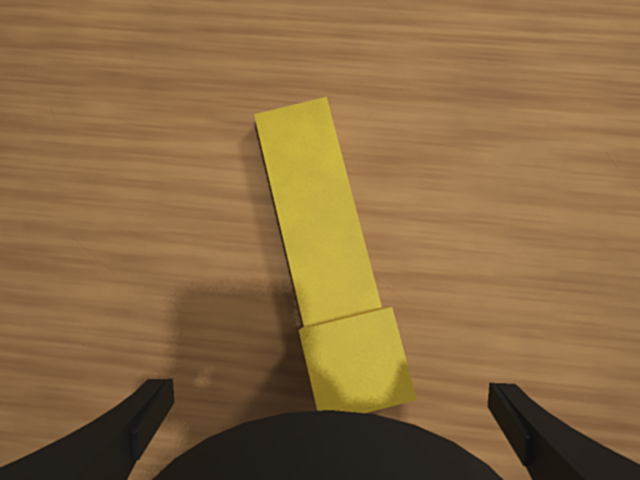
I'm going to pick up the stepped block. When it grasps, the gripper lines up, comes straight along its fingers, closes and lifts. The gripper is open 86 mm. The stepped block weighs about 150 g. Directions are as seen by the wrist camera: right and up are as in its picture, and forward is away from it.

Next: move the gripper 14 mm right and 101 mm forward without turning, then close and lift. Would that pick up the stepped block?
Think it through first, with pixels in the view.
Open fingertips: (267, 323) and (440, 324)
Their height above the table: 34 mm
Way in: clear.
The fingers overlap it by 23 mm from their tips.
Width at the pads: 46 mm
Once gripped, the pads press on it about 10° from head-on.
Weight: about 150 g
Center of mass: (336, 290)
The pads can hold that.
Answer: Yes

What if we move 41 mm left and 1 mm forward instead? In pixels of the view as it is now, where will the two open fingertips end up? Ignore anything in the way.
(29, 389) and (338, 393)

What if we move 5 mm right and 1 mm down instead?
(192, 395) and (506, 399)
